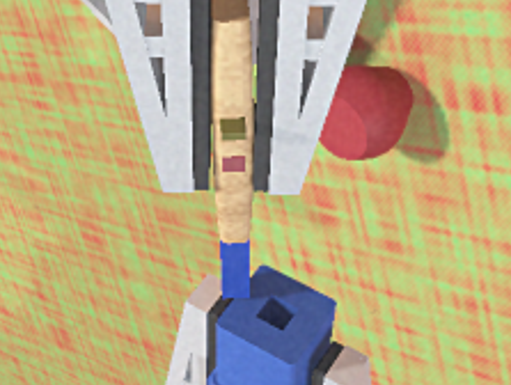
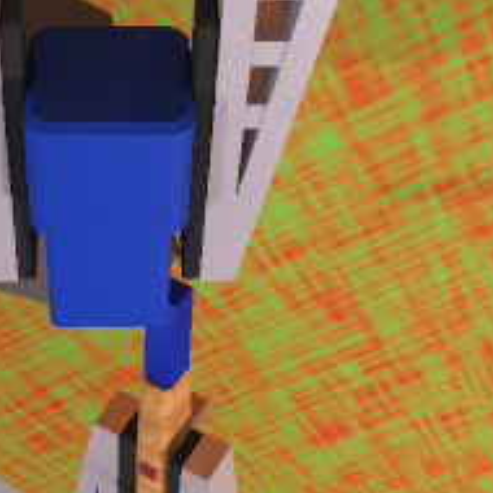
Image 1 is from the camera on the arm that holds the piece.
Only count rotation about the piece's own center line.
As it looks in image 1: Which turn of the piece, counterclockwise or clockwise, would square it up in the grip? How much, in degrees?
clockwise, 2.4°
